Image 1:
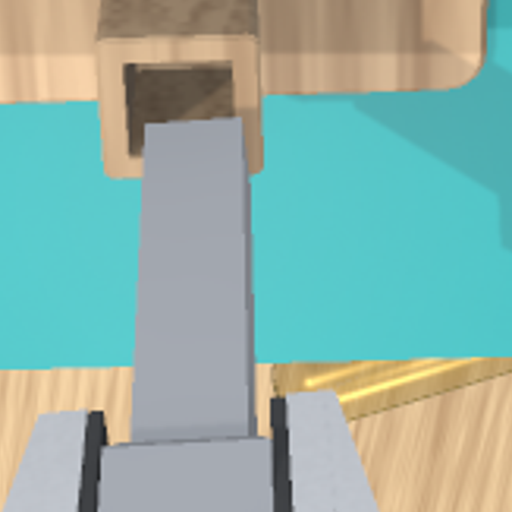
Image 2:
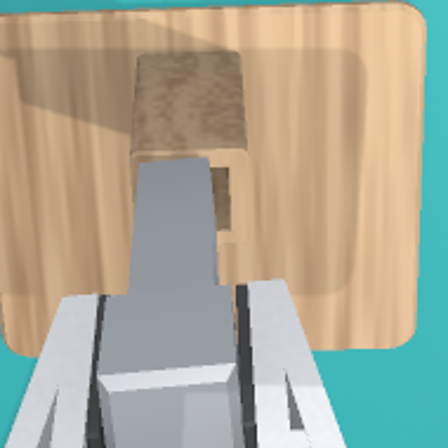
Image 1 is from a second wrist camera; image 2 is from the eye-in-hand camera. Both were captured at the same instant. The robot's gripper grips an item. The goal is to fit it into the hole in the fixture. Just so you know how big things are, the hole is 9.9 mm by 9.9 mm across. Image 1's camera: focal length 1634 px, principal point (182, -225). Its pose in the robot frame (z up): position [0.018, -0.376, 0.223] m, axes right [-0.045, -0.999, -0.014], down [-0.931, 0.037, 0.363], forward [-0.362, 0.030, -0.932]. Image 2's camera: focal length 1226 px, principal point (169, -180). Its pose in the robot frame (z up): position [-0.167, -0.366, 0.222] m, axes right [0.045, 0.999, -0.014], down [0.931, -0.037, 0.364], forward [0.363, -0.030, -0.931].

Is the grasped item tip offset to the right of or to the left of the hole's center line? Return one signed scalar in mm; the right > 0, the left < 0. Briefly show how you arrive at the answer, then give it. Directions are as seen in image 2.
Leading end at (177, 192), hole at (190, 200)
Gap along the axis ≈ 2.4 mm
Pushed straight in, it lands at (177, 180)
Its miss has a component of 13.2 px to the left
Scale that way ≈ 7.81 px/mm
Offset = 13.2 / 7.81 = 1.7 mm
Answer: -1.7
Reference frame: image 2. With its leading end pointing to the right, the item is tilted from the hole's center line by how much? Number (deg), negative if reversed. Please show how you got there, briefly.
Leading end at (177, 192)
30 mm back along its center line: (175, 327)
If it were straight, that would be at (175, 380)
The difference has a component of 0.3 px to the right
At about 9.78 px/mm, that's 0.3 / 9.78 = 0.0 mm
Its back end leans asin(0.0 / 30) = 0° that way
Answer: 0
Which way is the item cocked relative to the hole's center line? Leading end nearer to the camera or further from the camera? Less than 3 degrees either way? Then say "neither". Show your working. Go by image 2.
If it were straight, the item would be seen about 38° from end-on
It's seen about 26° from end-on
Its back end leans 38 - 26 = 12° nearer to the camera, so its leading end points further from the camera
Answer: further
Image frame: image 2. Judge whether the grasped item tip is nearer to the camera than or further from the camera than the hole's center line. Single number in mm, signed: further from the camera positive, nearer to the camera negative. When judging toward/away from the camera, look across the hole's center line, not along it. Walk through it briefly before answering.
Image 2: leading end at (177, 192), hole at (190, 200)
Image 1: leading end at (198, 155), hole at (180, 110)
Let g be the gap along the axis, d the offset away from image 2's camera, and s the offset to the right in image 2
s ≈ -1.7 mm
In image 2 it looks -1.0 mm out along the axis: 0.62 g + 0.78 d + 0.01 s = -1.0
In image 1 it looks 4.0 mm out along the axis: 0.54 g - 0.84 d + 0.02 s = 4.0
Solving: g = 2.5 mm, d = -3.2 mm
Answer: -3.2
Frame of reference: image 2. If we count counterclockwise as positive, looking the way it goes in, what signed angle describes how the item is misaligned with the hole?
4°
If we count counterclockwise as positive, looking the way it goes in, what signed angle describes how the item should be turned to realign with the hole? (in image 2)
-4°
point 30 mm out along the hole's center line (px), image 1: (174, 332)
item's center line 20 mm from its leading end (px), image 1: (196, 339)
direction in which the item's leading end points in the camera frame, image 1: [0.02, -0.55, 0.83]
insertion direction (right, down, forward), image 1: [0.01, -0.36, 0.93]
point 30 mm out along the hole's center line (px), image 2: (191, 385)
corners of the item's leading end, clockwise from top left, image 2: (138, 163), (208, 156), (215, 221), (146, 228)
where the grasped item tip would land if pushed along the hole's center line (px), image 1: (198, 139)
